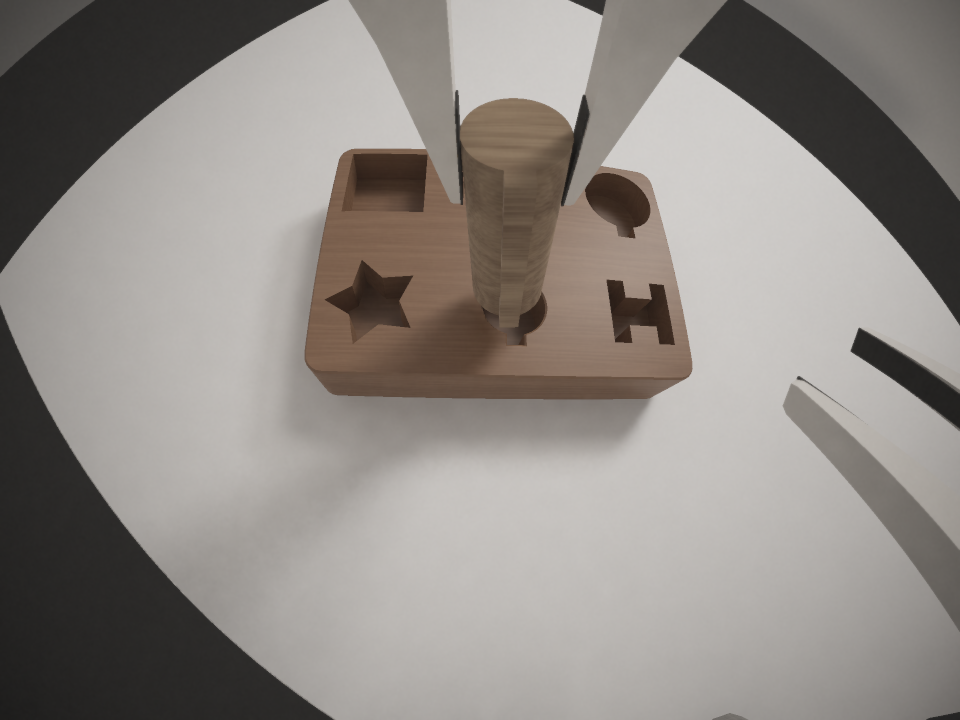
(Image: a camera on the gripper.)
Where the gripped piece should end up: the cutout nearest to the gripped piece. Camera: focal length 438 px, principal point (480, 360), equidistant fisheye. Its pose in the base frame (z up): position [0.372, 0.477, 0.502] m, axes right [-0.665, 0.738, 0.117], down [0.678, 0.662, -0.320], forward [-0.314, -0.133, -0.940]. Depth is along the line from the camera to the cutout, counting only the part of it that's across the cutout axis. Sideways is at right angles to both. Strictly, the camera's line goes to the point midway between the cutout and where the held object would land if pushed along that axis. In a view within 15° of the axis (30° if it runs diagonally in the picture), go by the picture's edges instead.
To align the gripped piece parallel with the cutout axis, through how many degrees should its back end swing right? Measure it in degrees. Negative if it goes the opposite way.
+7
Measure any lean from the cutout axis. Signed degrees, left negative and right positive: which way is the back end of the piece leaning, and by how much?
-7°
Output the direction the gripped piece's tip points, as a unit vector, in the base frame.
[-0.10, 0.10, -0.99]
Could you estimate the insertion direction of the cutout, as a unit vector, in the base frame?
[0.00, 0.00, -1.00]
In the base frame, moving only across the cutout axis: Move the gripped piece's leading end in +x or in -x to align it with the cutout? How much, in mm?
3.8 mm -x
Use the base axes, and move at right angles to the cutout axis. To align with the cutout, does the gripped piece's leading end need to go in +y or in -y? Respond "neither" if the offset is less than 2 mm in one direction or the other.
+y
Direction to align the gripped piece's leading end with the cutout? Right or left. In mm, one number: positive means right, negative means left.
+6.4
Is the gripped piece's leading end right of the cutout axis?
No
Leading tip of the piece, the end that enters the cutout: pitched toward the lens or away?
Away
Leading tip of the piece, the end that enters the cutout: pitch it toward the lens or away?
Toward the lens
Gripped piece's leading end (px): (507, 284)
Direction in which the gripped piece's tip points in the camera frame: [0.03, 0.31, 0.95]
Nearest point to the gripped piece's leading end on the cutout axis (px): (521, 287)
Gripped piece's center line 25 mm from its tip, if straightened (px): (518, 255)
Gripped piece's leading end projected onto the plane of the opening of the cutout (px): (501, 302)
